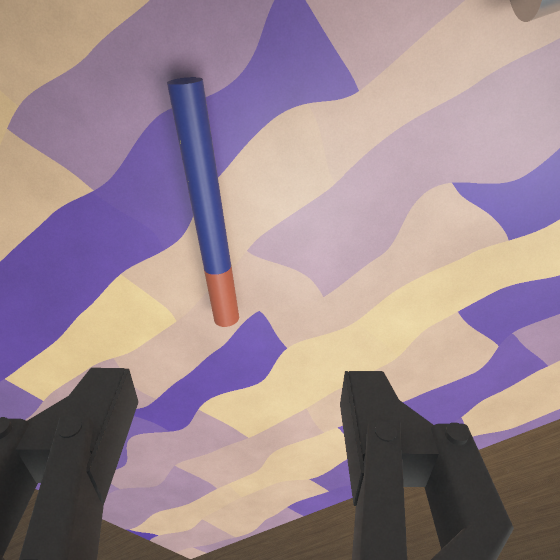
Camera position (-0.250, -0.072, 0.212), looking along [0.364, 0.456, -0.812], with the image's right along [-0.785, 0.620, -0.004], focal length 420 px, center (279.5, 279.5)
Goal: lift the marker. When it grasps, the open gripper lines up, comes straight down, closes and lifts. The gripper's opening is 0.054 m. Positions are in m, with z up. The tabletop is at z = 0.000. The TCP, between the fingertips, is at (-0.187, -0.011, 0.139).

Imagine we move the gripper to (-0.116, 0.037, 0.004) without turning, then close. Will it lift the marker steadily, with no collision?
Yes.

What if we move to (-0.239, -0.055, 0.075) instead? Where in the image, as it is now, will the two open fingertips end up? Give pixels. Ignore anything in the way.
(194, 59) and (380, 61)

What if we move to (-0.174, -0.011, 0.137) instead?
(105, 399) and (301, 401)

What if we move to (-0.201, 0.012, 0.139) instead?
(233, 408) and (431, 411)
